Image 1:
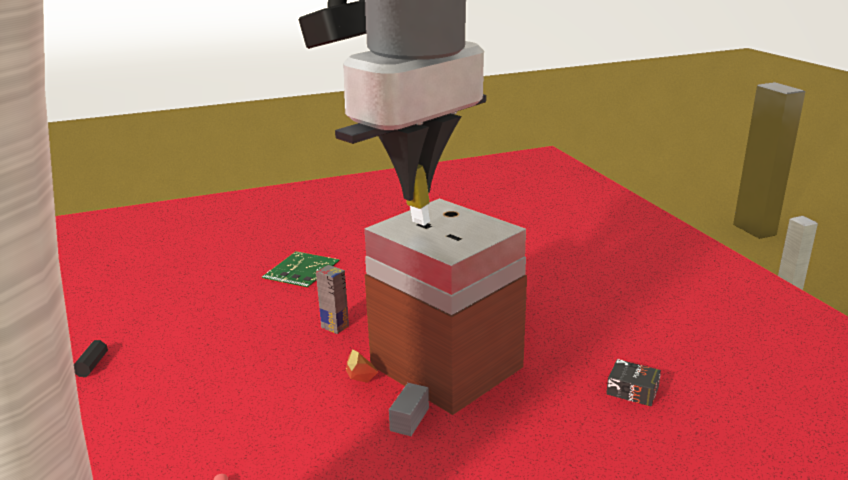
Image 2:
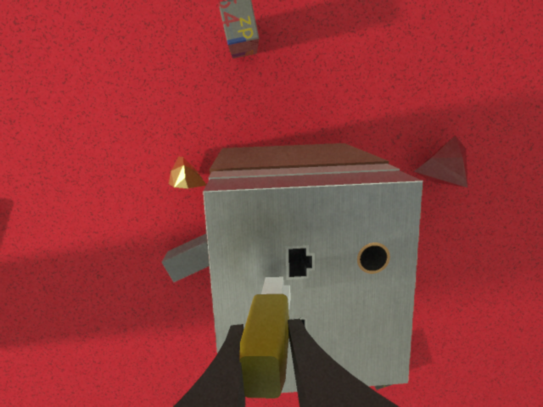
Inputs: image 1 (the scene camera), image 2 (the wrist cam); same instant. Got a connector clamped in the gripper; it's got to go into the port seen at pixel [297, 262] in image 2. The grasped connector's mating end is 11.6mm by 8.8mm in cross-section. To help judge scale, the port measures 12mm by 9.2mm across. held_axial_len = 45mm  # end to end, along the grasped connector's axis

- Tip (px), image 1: [421, 221]
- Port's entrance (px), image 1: [424, 225]
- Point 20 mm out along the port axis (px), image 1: [423, 201]
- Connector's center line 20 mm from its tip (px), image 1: [417, 198]
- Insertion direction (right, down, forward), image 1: [0.02, 0.90, 0.43]
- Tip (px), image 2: [275, 291]
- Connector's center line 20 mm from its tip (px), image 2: [270, 321]
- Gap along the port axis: 8.6 mm
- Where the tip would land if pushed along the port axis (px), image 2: [273, 280]
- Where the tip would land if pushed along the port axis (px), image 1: [421, 232]
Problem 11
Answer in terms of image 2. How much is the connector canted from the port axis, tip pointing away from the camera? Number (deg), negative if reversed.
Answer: +2
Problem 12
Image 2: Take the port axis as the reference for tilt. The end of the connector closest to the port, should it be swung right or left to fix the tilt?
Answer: It should be swung left.
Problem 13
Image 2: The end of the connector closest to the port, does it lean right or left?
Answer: It leans right.
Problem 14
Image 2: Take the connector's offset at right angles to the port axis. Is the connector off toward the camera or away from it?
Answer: away
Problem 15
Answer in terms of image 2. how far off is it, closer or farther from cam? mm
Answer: farther, 5.3 mm
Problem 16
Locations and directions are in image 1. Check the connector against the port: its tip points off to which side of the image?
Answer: Right
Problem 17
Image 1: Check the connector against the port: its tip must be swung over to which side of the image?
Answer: Left
